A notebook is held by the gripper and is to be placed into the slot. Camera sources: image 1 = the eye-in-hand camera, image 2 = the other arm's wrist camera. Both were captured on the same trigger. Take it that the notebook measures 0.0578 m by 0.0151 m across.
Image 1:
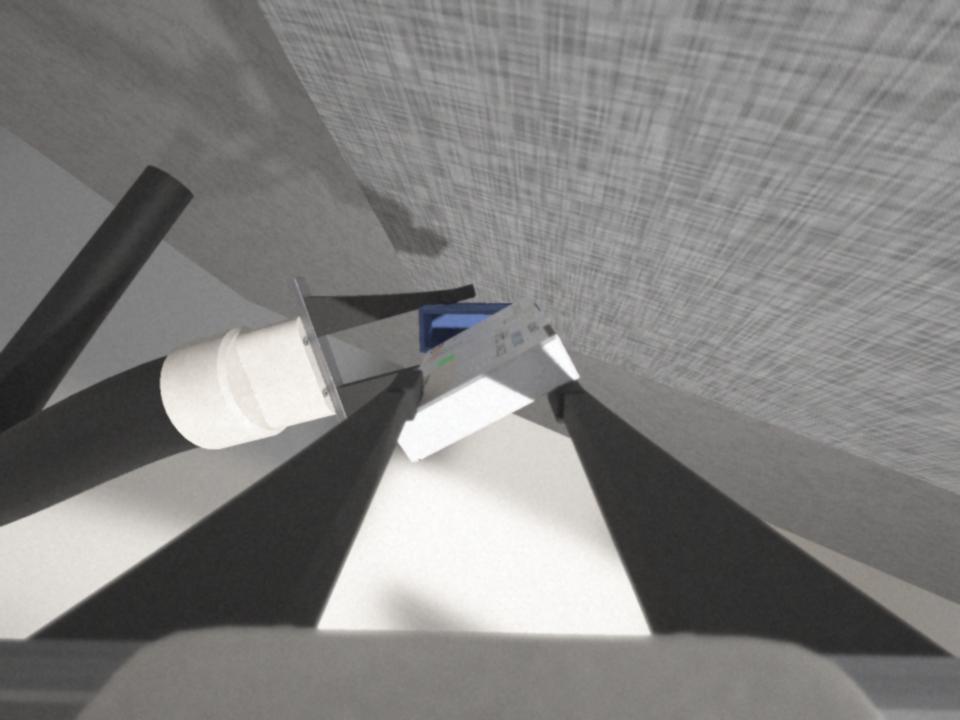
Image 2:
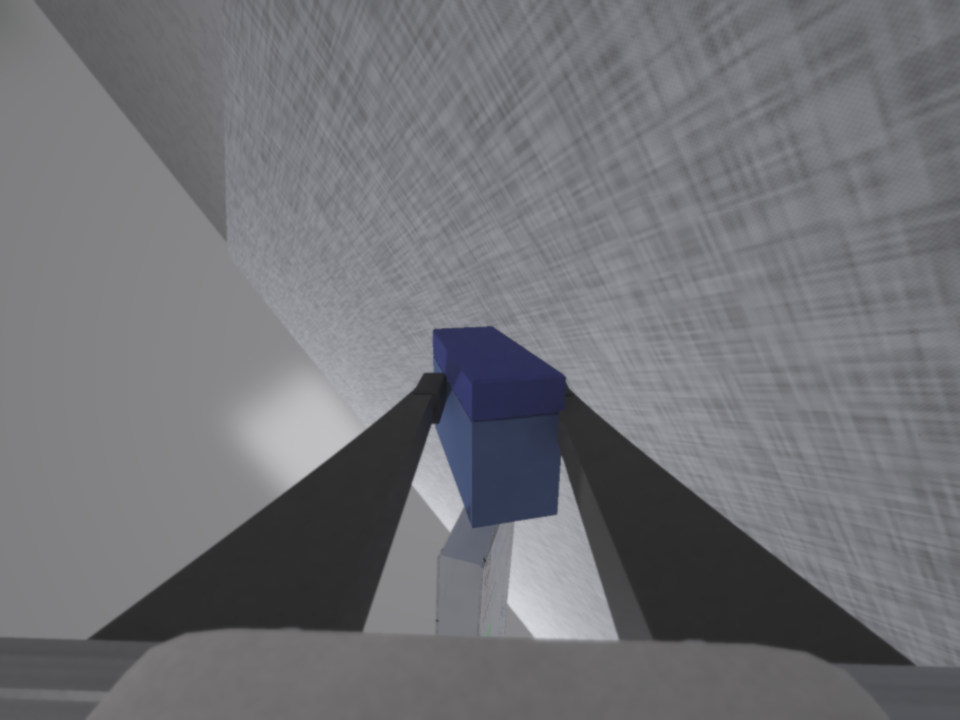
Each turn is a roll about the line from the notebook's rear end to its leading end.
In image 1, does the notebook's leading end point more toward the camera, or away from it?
Away
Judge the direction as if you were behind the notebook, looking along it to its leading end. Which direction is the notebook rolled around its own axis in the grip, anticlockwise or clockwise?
Anticlockwise
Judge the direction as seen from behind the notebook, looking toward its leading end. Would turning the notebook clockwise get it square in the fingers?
Yes
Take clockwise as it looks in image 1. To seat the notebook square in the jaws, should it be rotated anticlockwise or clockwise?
Clockwise
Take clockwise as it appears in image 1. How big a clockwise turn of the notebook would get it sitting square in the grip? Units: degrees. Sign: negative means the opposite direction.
30
